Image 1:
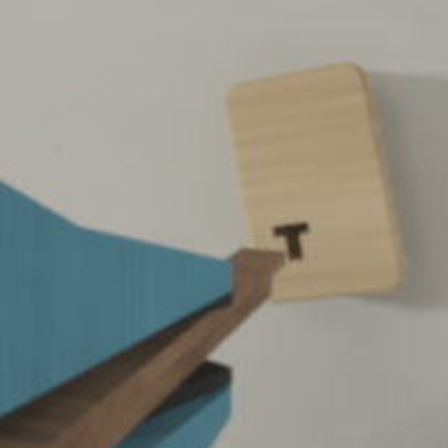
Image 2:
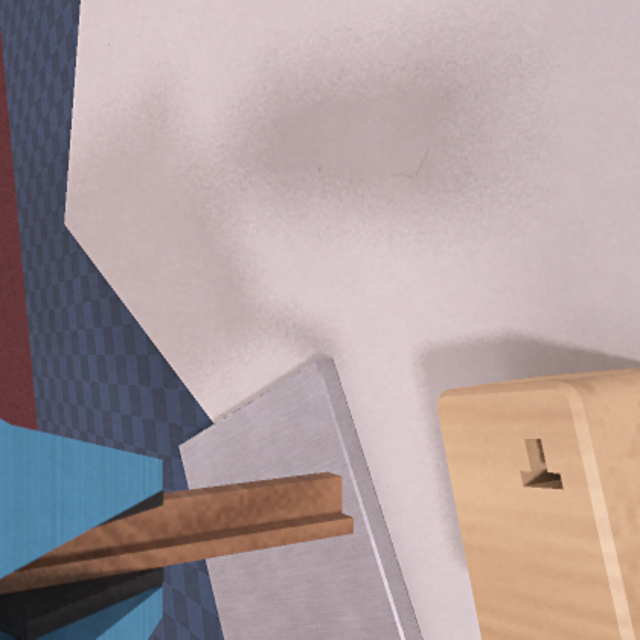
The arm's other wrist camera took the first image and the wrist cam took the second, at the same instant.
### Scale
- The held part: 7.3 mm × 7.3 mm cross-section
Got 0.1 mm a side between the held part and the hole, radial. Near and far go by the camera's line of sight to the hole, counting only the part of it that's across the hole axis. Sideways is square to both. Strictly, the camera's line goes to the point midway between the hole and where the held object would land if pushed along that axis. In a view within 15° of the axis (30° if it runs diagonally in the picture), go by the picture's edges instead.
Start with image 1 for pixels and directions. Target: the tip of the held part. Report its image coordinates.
(264, 271)
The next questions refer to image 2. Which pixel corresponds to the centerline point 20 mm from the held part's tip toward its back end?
(217, 517)
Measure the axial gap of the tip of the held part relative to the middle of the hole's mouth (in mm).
37
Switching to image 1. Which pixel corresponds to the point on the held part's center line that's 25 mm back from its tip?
(214, 312)
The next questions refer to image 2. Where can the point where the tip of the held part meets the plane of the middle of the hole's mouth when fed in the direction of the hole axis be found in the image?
(537, 462)
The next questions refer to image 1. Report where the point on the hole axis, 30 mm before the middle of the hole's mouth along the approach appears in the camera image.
(270, 264)
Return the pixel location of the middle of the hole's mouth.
(293, 242)
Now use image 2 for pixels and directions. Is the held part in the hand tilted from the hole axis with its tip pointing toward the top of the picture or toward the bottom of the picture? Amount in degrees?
2 deg down
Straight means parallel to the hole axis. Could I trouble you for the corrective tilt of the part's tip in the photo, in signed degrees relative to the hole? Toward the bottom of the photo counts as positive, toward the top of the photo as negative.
-2°
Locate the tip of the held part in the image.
(336, 499)
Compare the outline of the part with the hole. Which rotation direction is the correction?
Counterclockwise
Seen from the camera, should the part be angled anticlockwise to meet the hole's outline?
Yes
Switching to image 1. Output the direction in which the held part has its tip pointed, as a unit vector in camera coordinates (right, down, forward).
[0.40, 0.00, 0.92]
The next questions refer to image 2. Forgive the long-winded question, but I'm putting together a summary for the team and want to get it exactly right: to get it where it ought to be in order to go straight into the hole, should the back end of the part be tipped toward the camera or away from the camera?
Away
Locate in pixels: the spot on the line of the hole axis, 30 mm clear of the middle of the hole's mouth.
(376, 493)
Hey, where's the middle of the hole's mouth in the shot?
(537, 463)
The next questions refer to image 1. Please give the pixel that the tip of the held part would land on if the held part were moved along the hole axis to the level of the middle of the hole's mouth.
(293, 242)
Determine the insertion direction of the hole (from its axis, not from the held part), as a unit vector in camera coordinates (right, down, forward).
[0.30, 0.07, 0.95]
